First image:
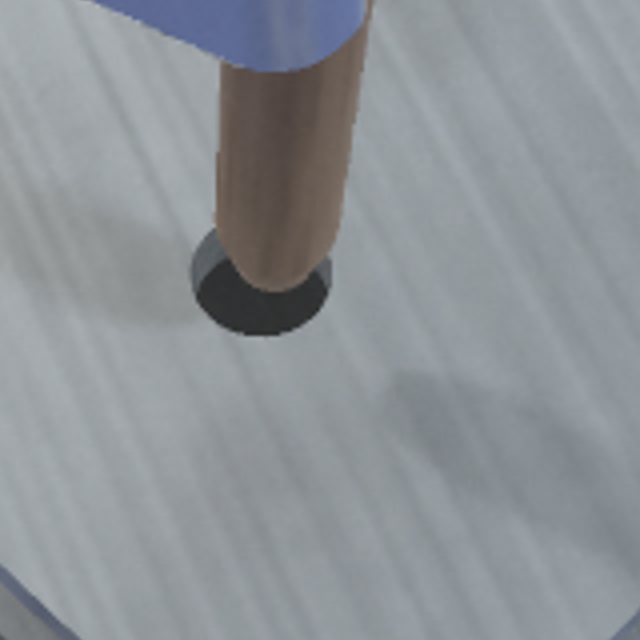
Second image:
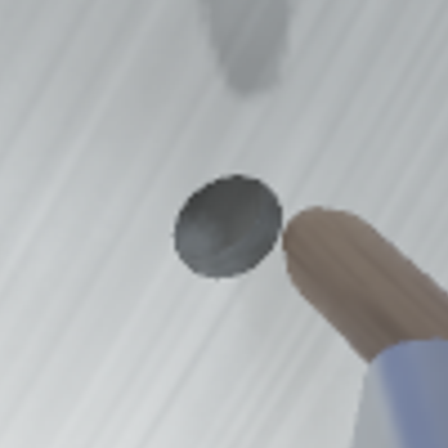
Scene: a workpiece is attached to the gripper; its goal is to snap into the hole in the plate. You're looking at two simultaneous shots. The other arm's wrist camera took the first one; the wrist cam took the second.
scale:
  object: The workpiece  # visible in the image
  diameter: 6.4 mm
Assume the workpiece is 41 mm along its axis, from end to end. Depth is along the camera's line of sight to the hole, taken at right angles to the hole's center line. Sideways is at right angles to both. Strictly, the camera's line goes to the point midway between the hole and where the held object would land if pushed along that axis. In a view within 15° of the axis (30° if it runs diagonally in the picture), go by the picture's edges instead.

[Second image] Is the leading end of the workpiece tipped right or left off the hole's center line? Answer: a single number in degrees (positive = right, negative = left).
-2

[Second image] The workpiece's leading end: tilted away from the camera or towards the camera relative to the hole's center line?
away

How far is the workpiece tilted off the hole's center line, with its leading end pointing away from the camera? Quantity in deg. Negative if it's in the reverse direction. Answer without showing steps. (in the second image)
3

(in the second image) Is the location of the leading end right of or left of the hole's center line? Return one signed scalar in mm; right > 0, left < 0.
4.0

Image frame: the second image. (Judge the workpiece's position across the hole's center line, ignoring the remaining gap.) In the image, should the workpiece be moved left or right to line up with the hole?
Left

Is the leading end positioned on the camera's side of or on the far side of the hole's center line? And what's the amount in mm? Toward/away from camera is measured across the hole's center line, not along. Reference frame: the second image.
0.8 mm to the camera's side

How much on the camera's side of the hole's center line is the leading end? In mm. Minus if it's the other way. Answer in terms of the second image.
0.8

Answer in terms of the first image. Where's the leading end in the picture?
[273, 255]

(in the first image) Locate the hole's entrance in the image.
[261, 273]

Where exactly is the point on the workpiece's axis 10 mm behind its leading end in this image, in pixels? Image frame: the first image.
[283, 156]

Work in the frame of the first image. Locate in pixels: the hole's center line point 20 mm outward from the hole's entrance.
[255, 66]

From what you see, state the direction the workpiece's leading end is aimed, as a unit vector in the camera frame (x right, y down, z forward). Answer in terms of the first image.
[-0.05, 0.32, 0.95]

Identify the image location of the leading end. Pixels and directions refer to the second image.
[311, 236]

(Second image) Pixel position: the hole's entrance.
[228, 227]

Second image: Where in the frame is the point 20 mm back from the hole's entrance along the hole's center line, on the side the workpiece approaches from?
[331, 356]

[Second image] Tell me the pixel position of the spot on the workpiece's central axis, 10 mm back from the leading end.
[368, 291]

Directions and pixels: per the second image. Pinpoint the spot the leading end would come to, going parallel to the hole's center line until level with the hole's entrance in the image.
[266, 184]

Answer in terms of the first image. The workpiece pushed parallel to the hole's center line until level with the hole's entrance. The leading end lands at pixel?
[275, 335]

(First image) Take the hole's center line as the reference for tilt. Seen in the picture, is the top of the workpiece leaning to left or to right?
right

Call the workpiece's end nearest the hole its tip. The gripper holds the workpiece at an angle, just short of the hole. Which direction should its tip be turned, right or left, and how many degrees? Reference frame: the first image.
Right, 3 degrees
